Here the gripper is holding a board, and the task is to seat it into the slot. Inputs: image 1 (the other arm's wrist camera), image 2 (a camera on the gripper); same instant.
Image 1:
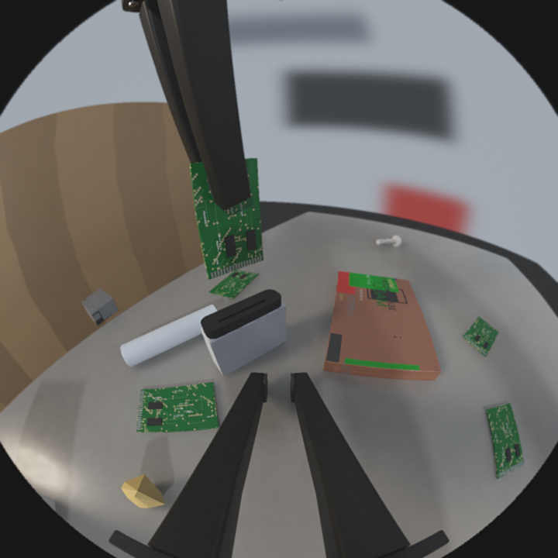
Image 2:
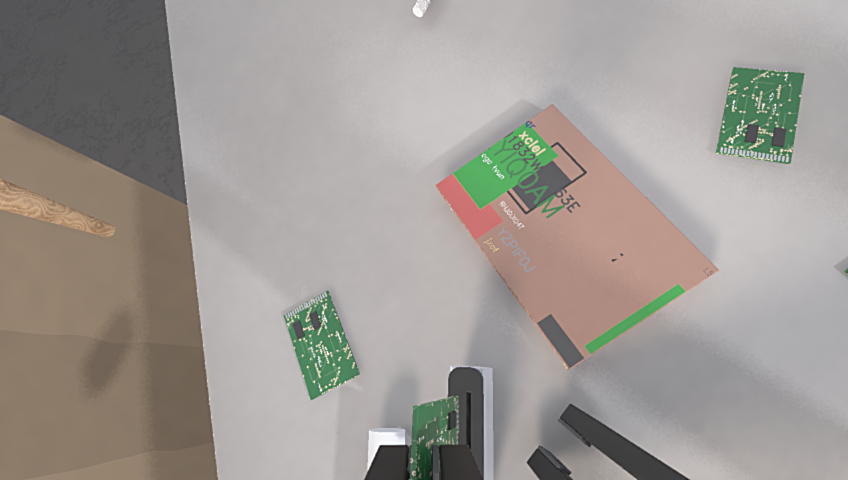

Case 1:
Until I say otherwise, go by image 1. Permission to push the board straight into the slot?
Yes. It's lined up and straight, so push it straight in.
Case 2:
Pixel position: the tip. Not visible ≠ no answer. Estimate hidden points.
[237, 269]
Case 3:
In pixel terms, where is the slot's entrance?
[243, 309]
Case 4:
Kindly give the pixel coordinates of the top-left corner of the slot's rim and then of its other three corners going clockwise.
[218, 320], [265, 298], [267, 299], [219, 321]
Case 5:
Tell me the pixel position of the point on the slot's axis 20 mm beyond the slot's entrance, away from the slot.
[239, 285]
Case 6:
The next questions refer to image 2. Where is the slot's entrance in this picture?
[468, 434]
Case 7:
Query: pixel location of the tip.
[456, 444]
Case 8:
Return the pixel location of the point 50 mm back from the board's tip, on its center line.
[426, 470]
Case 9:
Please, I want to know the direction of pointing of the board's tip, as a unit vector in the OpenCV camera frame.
[0.26, 0.31, 0.92]
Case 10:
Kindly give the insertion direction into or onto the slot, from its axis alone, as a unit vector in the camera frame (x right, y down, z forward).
[0.26, 0.31, 0.92]
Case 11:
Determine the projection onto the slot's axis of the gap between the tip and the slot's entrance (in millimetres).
32.0 mm
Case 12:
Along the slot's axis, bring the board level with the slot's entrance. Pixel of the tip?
[468, 434]
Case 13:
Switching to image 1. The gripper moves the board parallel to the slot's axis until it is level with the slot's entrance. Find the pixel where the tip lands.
[243, 309]
